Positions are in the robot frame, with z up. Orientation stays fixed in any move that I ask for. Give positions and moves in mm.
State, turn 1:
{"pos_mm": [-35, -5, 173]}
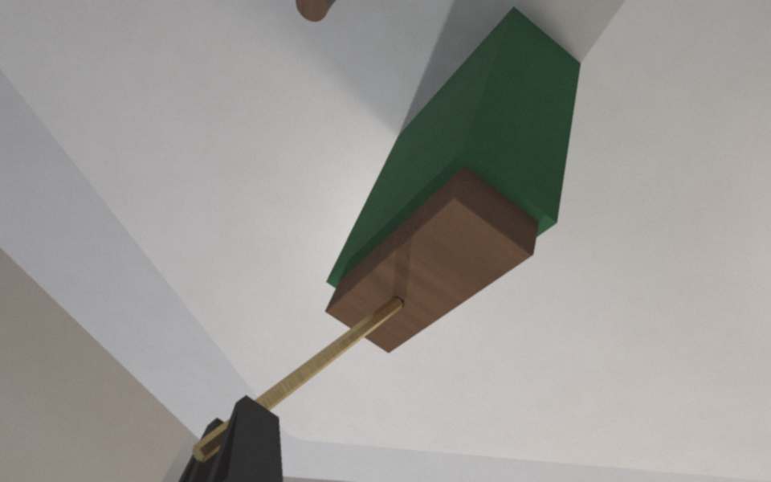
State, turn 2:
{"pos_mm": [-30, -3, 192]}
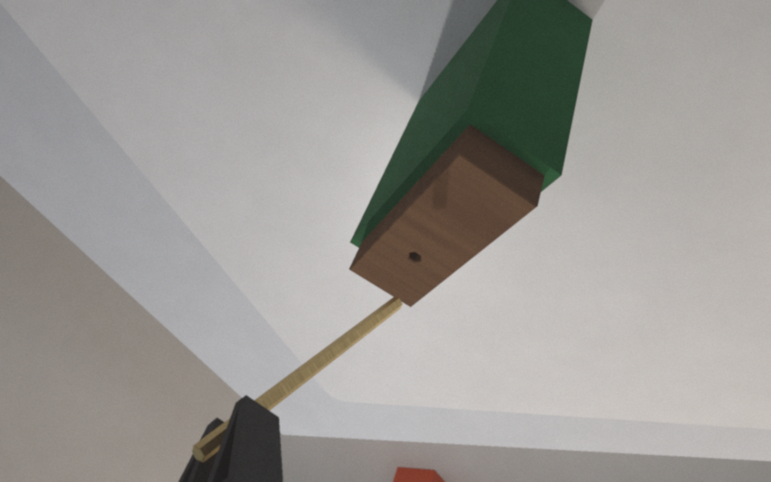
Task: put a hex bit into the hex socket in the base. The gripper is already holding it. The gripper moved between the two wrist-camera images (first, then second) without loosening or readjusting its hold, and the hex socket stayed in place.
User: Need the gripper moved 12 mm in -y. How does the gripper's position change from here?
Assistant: [0, -12, 0]
